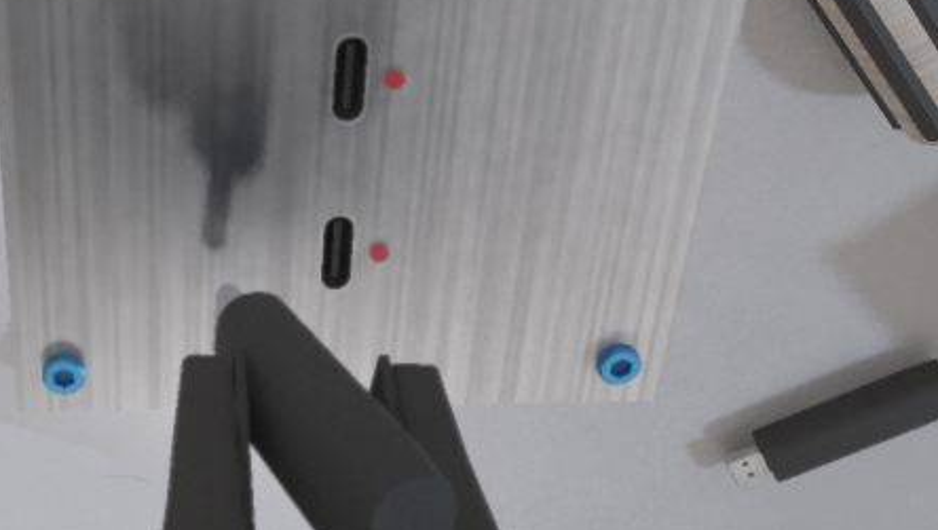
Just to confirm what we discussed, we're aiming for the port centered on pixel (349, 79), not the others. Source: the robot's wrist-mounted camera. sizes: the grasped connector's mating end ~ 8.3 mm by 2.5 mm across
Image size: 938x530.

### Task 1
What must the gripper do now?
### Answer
Tilt the grasped connector's tail end 16.8° to the left and 3.8° further from the camera, pivoting on its leading end. Twist it 4.3° anticlockwise, as seen from its tail end. Shift the grasped connector 17 mm to the right and 20 mm nearer to the camera. Then push it straight in.
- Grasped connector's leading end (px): (224, 319)
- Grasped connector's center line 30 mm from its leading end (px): (343, 463)
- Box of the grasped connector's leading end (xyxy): [211, 282, 238, 355]
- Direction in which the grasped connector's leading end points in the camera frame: [-0.28, -0.37, 0.88]
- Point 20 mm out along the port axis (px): (383, 171)
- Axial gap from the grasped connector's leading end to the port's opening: 6 mm
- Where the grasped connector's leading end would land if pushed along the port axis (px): (221, 290)
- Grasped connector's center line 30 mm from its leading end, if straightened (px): (249, 511)
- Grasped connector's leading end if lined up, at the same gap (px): (358, 103)
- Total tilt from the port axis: 17.2°
